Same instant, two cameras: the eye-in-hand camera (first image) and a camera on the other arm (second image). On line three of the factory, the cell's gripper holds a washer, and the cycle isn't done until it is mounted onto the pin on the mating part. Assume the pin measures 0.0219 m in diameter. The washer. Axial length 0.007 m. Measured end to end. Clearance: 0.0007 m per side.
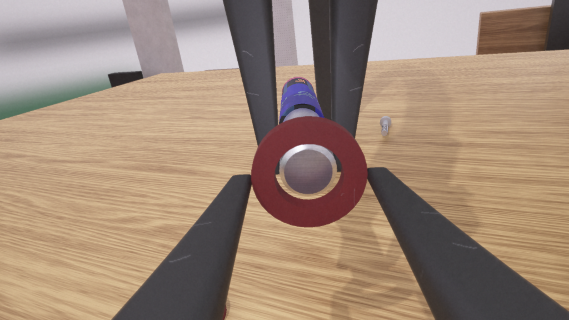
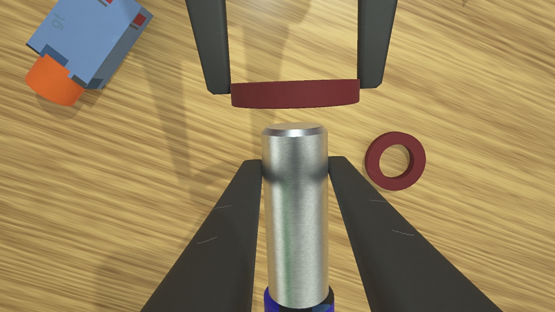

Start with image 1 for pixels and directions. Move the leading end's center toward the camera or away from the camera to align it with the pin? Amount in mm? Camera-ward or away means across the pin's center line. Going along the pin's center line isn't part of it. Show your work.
Image 1: leading end at (308, 169), pin at (308, 172)
Image 2: leading end at (294, 103), pin at (293, 125)
Let g be the gap along the axis, d the offset away from image 1's camera, and s the offset to the right in image 1
s ≈ 0.1 mm
In image 1 it looks -0.9 mm out along the axis: 0.4 g + 0.92 d = -0.9
In image 2 it looks 6.9 mm out along the axis: 0.99 g + 0.13 d - 0.02 s = 6.9
Solving: g = 7.5 mm, d = -4.3 mm
=> away, 4.3 mm
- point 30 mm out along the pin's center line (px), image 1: (313, 212)
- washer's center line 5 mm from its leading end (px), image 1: (308, 175)
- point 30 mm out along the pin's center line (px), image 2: (291, 27)
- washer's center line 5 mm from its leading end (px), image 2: (294, 86)
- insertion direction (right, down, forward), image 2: [0.04, 0.97, 0.22]
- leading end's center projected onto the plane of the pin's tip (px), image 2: (295, 127)
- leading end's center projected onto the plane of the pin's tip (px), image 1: (307, 161)
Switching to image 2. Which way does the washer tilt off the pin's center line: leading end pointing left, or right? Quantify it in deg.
0°
